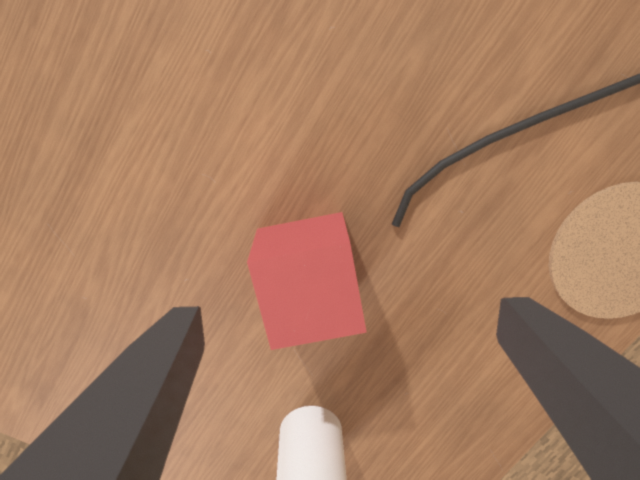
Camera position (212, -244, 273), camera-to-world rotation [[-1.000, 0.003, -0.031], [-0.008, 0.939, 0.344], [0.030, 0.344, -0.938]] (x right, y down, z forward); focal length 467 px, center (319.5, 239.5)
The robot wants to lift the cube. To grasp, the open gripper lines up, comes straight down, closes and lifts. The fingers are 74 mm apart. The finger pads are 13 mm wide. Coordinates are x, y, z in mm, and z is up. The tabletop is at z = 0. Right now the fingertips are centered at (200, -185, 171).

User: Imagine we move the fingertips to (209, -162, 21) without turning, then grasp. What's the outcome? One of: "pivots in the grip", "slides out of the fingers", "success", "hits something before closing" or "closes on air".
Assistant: slides out of the fingers

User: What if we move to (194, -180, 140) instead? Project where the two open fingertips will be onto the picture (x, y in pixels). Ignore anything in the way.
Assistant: (243, 289) and (475, 283)

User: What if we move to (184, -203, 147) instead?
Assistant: (273, 226) and (530, 220)

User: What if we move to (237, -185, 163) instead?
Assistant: (67, 312) and (350, 303)
